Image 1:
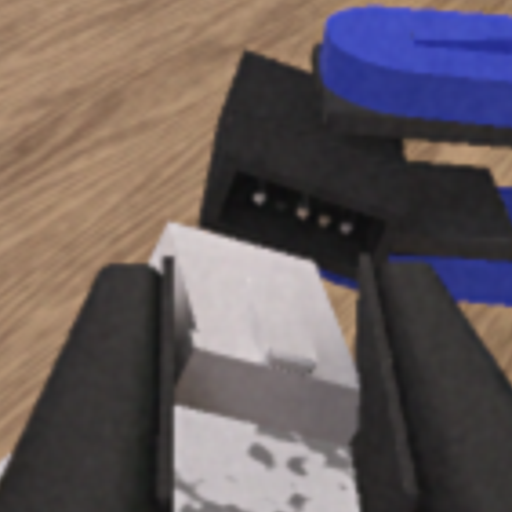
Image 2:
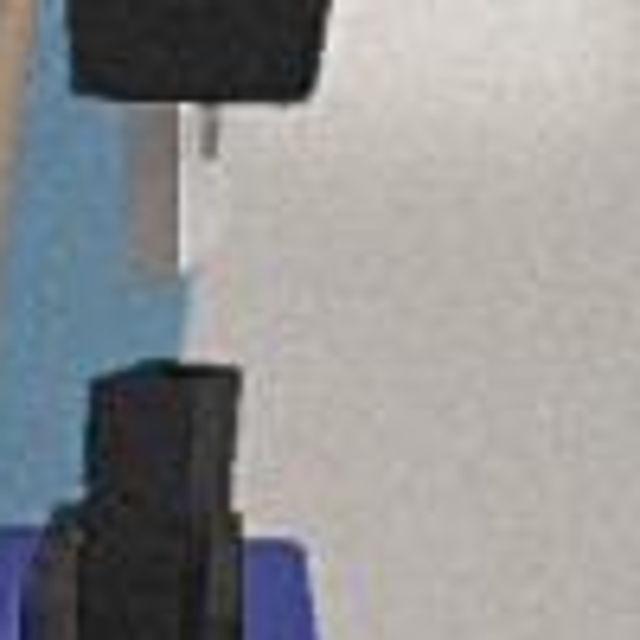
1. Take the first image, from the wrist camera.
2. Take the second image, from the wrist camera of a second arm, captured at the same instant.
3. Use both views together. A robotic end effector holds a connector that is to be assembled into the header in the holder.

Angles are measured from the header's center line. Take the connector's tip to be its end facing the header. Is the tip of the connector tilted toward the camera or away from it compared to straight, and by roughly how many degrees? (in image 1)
Toward the camera, 3°
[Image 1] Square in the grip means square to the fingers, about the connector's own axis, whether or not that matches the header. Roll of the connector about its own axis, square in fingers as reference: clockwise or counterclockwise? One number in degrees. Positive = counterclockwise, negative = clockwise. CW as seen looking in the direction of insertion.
-23
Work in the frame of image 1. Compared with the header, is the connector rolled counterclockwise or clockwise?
clockwise
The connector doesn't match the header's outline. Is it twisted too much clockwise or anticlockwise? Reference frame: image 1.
clockwise
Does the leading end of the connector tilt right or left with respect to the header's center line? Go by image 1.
left
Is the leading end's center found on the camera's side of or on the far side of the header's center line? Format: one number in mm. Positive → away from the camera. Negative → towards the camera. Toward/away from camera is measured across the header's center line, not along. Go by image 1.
0
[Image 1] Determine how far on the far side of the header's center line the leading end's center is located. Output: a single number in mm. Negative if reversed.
0
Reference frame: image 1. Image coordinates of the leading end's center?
(230, 263)
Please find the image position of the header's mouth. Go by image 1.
(302, 221)
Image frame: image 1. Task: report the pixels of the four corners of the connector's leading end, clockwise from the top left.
(167, 219), (313, 260), (290, 304), (146, 265)
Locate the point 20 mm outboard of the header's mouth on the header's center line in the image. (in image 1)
(293, 347)
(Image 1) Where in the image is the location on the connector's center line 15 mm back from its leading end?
(266, 376)
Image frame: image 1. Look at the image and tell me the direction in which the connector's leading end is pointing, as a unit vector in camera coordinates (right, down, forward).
[-0.20, -0.47, 0.86]
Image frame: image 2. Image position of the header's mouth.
(170, 370)
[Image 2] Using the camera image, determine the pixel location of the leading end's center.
(178, 253)
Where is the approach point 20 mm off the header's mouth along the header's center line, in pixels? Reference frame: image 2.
(189, 97)
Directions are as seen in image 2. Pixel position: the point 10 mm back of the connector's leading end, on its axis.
(180, 123)
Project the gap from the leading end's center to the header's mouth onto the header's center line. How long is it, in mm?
9 mm
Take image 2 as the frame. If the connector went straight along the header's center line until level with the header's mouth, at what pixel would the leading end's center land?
(170, 362)
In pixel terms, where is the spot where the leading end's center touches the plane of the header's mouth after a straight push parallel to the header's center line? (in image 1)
(237, 214)
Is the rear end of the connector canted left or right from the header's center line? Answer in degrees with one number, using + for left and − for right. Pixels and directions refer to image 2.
3
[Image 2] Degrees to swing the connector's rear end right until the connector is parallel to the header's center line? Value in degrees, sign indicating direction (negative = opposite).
3
